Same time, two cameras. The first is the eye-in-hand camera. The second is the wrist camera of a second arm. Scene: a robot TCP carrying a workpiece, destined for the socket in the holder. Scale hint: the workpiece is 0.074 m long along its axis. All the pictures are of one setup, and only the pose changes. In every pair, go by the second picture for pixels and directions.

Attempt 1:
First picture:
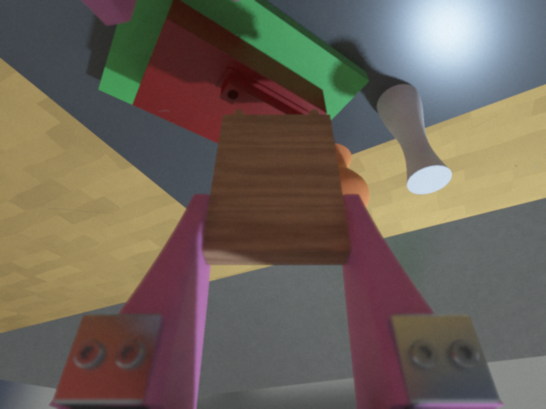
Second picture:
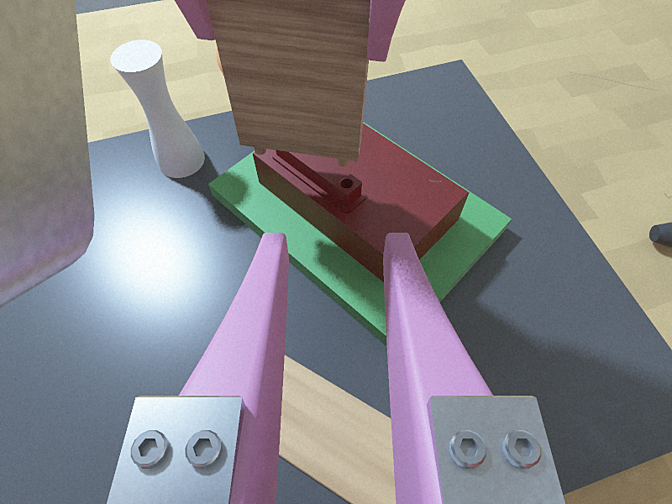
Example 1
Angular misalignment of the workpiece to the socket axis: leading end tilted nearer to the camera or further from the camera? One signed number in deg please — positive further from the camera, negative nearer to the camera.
1

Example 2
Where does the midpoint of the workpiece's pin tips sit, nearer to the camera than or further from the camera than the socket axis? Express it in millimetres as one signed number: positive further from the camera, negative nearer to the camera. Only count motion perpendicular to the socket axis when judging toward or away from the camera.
-2

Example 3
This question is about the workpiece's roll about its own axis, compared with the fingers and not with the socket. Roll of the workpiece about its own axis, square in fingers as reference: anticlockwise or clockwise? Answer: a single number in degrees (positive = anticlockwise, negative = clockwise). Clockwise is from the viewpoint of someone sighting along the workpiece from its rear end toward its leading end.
0

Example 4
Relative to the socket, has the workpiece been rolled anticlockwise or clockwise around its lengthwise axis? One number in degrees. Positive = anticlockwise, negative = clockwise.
34
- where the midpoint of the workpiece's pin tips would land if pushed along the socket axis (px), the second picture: (302, 166)

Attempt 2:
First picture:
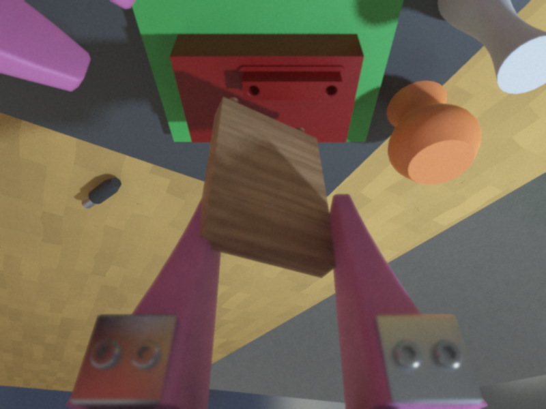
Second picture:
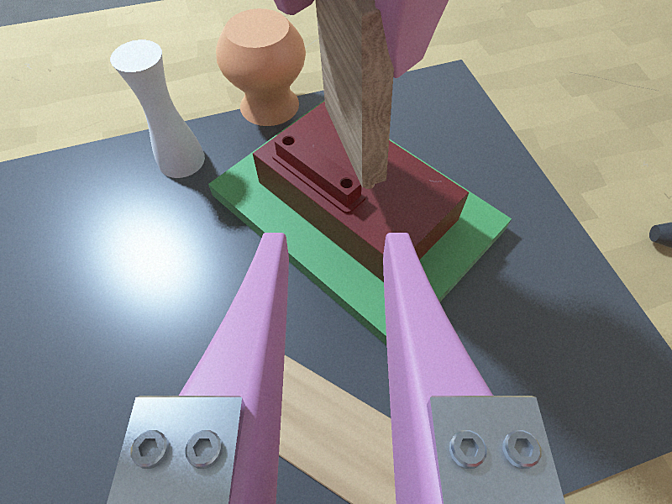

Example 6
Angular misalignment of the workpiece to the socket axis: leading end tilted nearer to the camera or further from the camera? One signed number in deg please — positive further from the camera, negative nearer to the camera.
1

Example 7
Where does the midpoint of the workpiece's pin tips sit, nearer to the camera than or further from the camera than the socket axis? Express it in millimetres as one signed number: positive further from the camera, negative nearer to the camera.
0

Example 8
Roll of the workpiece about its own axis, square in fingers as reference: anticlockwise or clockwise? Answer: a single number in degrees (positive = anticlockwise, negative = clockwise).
-29

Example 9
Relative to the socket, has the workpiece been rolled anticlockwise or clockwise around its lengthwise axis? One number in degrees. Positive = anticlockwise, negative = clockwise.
-29
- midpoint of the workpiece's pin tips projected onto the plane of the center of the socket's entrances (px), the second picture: (354, 160)

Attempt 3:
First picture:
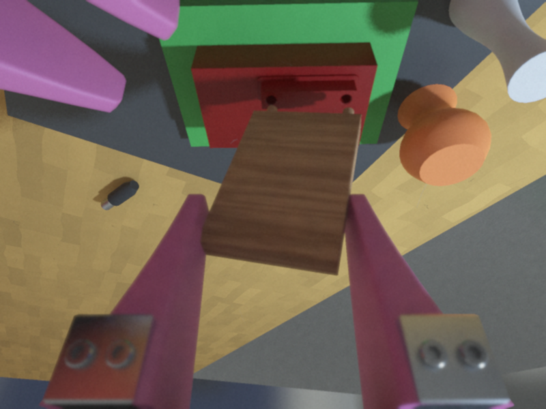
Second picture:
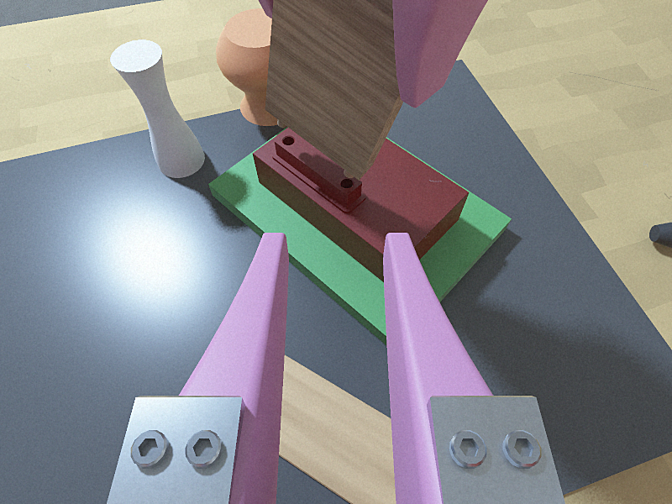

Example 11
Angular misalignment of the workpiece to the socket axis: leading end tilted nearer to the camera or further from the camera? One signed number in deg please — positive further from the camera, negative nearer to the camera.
9

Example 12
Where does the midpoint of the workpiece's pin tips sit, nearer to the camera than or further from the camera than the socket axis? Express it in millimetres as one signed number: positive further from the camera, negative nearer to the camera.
0

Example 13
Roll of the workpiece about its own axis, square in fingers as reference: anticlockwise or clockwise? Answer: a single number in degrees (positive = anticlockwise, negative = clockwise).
9

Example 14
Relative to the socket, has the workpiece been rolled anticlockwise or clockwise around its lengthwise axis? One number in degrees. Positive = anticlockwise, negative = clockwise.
8
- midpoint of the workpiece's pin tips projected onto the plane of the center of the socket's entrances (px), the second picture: (316, 161)

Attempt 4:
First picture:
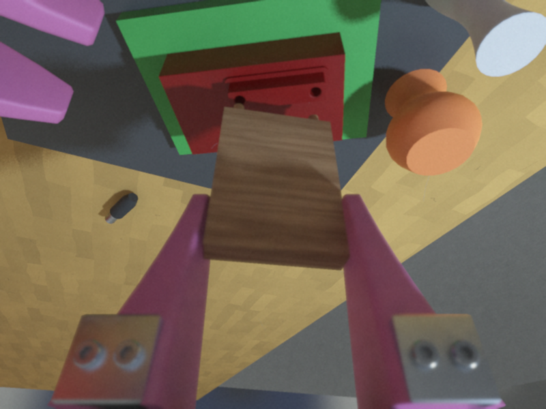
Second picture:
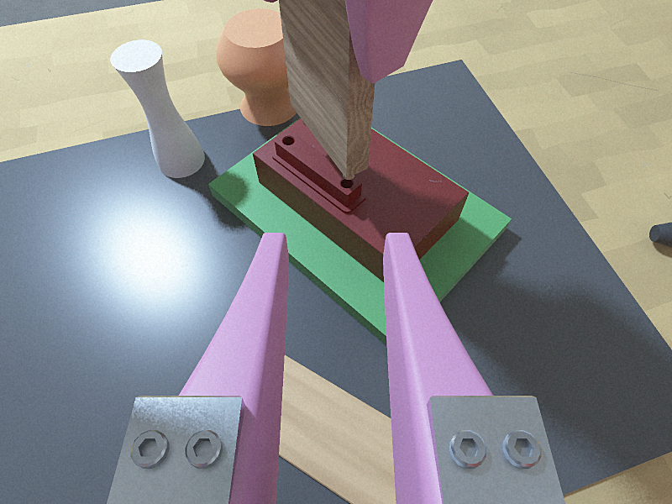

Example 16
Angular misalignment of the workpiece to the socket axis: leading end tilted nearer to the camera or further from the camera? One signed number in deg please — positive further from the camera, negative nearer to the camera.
0

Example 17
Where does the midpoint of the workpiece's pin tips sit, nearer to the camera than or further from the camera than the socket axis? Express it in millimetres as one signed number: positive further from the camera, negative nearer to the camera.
3

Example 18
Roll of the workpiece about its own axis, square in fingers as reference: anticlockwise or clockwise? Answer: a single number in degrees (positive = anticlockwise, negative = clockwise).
-10

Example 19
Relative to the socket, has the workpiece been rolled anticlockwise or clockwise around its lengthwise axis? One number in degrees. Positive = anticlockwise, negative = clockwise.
-17
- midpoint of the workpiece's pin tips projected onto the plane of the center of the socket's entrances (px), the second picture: (327, 154)

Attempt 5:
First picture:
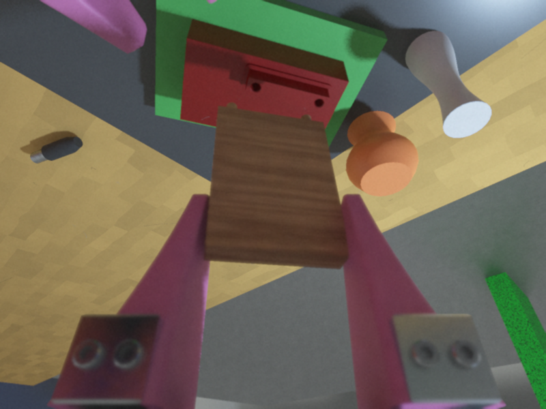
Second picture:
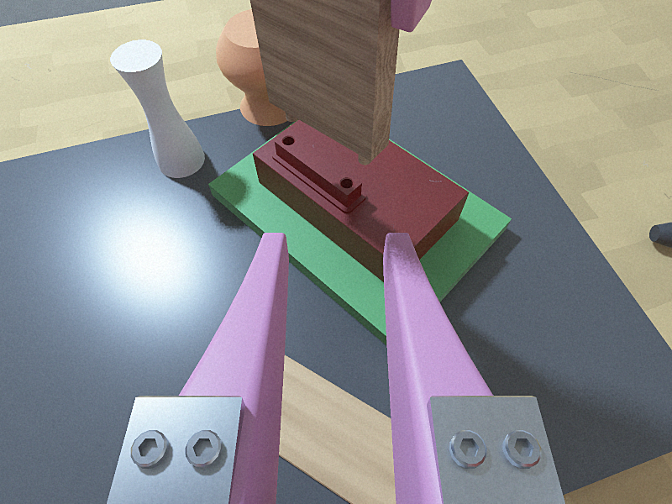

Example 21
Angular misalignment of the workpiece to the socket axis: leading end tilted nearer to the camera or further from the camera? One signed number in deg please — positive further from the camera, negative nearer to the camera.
-1

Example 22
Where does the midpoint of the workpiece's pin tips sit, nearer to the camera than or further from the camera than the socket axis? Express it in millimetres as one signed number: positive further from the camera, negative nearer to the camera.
-11

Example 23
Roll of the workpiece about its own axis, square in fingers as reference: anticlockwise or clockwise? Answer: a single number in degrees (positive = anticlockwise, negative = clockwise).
-13

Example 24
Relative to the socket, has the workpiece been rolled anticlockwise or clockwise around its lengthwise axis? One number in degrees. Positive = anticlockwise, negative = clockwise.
4
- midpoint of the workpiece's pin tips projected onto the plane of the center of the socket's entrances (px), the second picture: (328, 181)

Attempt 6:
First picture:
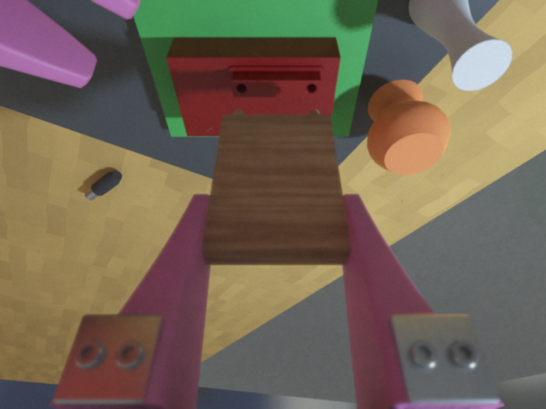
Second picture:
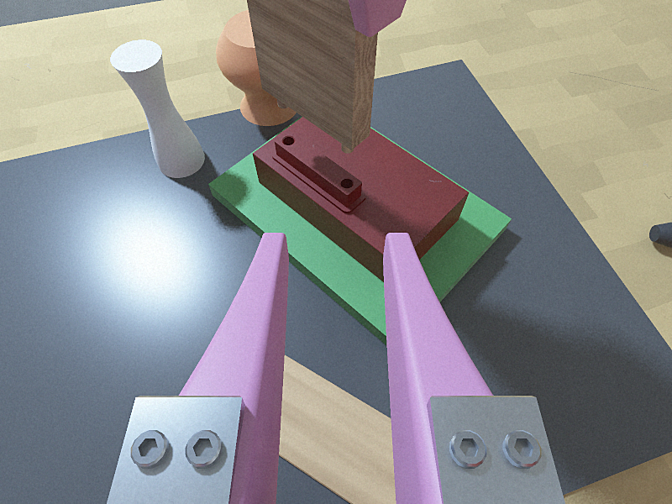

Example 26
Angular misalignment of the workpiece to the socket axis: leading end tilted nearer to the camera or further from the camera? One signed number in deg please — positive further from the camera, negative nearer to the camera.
0

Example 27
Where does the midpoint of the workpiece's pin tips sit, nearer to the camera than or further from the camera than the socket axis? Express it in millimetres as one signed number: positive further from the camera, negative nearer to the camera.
0

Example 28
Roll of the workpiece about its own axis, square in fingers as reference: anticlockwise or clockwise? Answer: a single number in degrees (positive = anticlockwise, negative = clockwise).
0

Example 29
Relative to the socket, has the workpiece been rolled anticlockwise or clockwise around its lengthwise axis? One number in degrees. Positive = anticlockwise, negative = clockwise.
0
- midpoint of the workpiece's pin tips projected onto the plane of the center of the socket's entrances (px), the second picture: (316, 160)
